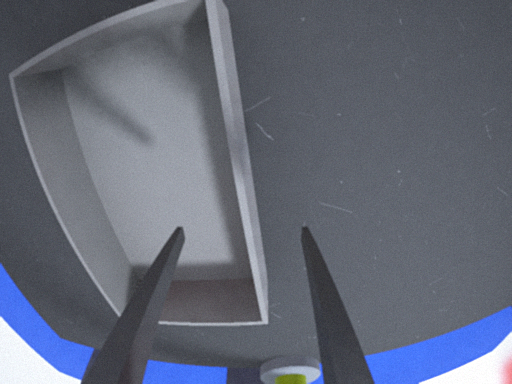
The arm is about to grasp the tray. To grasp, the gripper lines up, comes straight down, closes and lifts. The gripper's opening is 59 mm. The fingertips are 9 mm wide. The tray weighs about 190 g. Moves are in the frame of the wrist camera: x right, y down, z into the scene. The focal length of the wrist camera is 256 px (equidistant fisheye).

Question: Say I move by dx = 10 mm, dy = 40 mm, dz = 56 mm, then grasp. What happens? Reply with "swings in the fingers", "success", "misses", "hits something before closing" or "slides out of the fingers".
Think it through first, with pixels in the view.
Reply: Open fingertips: (220, 273) and (300, 273)
Their height above the table: 30 mm
Way in: clear.
The fingers overlap it by 21 mm from their tips.
Width at the pads: 4 mm
Once gripped, the pads press on it about 5° from head-on.
Weight: about 190 g
Center of mass: (154, 191), 94 mm horizontally from the middle of where it's gripped
The pads can hold that.
Answer: success

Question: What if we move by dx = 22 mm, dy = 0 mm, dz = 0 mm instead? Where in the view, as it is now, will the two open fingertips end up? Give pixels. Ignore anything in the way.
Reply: (227, 233) and (343, 231)

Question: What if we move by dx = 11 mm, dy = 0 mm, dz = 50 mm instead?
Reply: (218, 221) and (304, 220)

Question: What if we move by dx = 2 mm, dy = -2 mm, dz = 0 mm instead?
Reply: (187, 228) and (305, 228)

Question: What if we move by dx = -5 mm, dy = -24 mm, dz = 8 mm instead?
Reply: (178, 184) and (288, 183)

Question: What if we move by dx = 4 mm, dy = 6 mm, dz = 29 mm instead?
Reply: (203, 235) and (299, 235)

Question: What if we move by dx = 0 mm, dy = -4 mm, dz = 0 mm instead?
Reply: (183, 224) and (301, 224)

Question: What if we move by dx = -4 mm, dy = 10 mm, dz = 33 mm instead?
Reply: (193, 239) and (286, 240)

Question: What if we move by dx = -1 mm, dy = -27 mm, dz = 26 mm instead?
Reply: (194, 181) and (293, 180)
